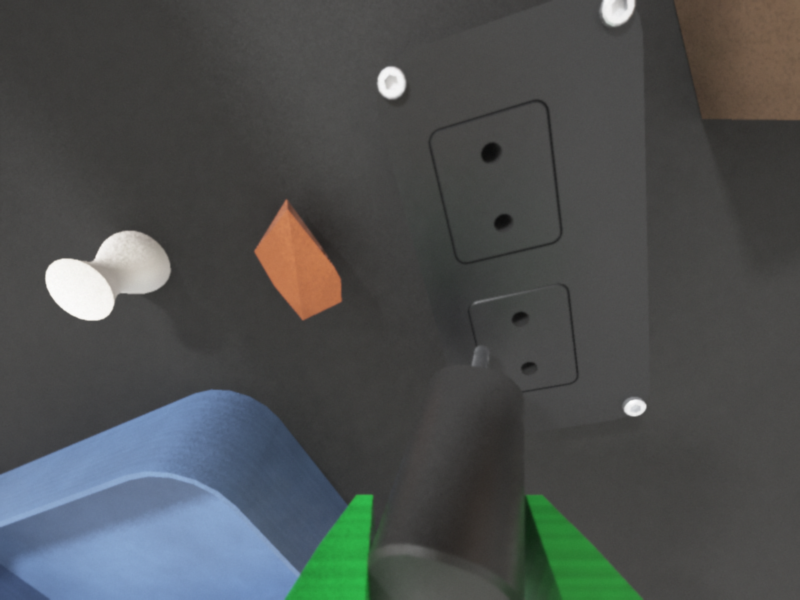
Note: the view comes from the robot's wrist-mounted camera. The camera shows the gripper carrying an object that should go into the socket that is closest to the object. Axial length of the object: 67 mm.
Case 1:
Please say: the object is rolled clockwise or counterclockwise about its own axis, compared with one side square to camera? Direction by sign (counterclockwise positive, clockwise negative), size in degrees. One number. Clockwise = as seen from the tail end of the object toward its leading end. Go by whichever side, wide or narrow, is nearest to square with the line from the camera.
2.0

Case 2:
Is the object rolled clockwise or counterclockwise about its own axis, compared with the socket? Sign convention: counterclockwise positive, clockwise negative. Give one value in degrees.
-16.5

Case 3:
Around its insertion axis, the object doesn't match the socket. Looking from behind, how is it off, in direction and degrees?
Clockwise by 16.5°

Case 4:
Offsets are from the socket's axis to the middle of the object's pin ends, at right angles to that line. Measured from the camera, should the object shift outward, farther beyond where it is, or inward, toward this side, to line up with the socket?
Inward

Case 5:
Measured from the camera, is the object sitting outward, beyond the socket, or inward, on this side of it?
Outward

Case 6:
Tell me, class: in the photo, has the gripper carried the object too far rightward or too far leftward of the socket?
It has carried it too far leftward.

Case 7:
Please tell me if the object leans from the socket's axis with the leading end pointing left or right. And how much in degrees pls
11.8 deg right

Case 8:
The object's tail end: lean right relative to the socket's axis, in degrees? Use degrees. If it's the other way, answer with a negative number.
-11.8
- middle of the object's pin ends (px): [479, 375]
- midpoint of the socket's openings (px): [524, 344]
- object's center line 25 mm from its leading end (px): [469, 434]
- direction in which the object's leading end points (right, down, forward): [0.28, -0.44, 0.86]
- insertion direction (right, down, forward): [0.07, -0.43, 0.90]

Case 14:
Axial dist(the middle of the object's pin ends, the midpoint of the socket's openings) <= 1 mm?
no
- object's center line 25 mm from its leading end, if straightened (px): [490, 435]
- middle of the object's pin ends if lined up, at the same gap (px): [530, 359]
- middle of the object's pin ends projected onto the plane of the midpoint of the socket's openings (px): [476, 360]
